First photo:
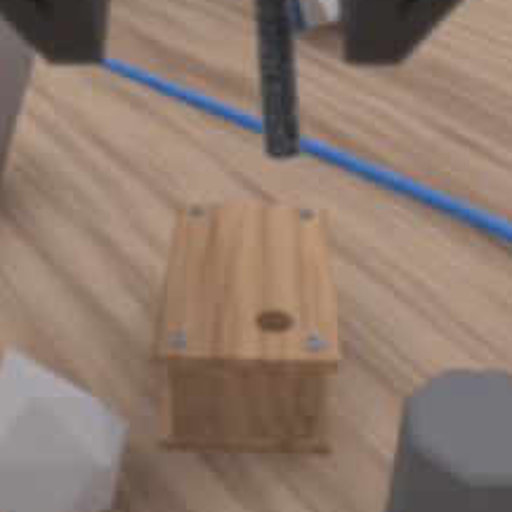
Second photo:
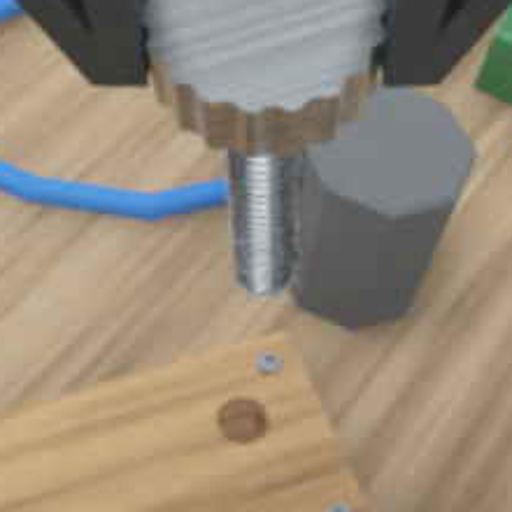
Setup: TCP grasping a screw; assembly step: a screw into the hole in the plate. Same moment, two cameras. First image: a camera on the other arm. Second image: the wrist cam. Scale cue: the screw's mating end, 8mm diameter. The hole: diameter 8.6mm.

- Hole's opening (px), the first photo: (274, 321)
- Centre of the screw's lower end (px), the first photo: (282, 154)
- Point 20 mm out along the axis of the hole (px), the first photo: (277, 245)
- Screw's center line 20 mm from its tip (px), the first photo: (276, 57)
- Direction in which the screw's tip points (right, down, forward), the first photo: [0.08, 0.85, 0.53]
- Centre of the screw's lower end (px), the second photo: (264, 270)
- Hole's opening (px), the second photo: (242, 420)
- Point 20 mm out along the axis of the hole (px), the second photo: (254, 358)
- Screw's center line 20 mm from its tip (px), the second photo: (264, 174)
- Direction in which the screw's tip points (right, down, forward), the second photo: [0.00, 0.32, 0.95]
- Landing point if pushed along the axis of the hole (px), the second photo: (237, 419)
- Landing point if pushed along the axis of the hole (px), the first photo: (275, 319)

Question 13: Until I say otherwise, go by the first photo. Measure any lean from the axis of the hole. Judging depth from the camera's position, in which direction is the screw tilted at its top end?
Away from the camera's position

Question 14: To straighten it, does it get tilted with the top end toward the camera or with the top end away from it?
Top toward

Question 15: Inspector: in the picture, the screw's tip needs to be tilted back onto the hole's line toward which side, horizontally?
Left

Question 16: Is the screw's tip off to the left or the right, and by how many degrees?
The right, 5°

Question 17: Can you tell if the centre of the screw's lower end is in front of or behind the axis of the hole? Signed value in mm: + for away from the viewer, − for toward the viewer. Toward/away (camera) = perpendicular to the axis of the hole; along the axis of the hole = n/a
+0.8
